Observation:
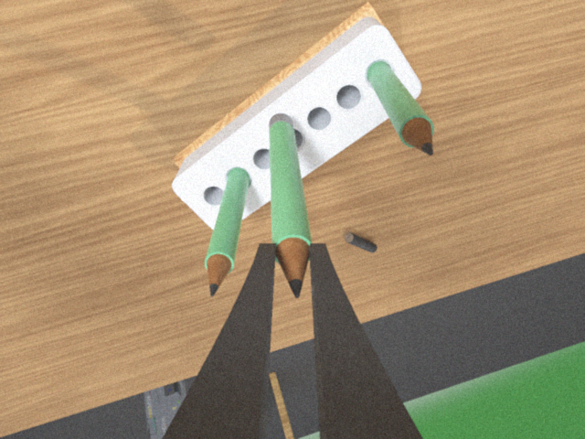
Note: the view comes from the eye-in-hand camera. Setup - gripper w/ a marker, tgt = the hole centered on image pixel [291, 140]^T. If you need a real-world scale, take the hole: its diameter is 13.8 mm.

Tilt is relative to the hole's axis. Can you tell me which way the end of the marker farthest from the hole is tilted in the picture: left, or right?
Right
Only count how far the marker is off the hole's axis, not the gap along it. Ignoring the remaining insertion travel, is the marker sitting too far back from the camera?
No.
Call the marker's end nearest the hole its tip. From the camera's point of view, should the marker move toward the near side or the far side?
Toward the far side.
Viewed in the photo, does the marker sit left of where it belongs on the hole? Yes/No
Yes
